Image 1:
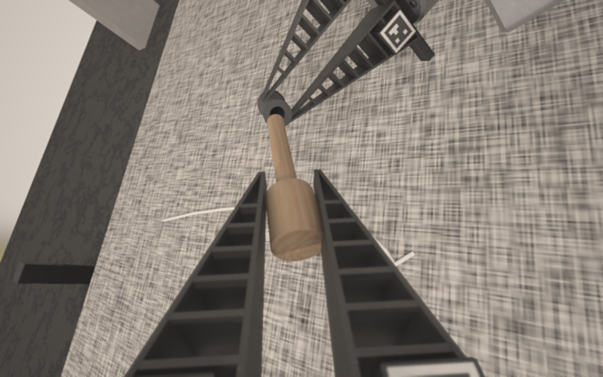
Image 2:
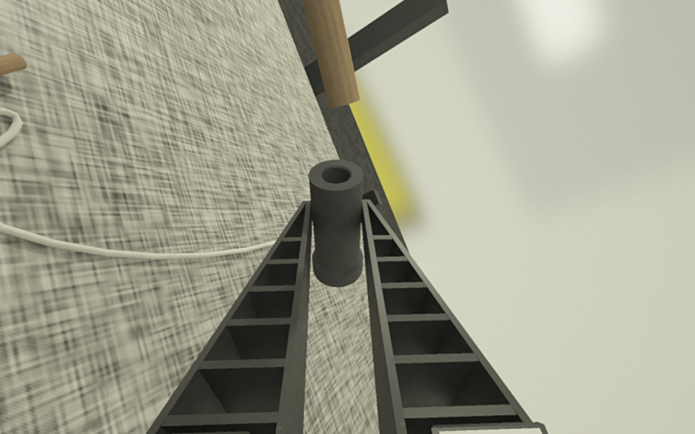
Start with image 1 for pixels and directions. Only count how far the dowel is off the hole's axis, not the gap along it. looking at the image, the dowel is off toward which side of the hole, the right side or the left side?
the left side

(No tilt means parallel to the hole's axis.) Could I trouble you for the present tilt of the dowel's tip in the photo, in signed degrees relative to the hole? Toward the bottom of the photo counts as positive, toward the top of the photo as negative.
-20.1°

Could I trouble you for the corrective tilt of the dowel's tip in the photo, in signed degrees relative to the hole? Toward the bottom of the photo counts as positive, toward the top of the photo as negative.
+20.1°
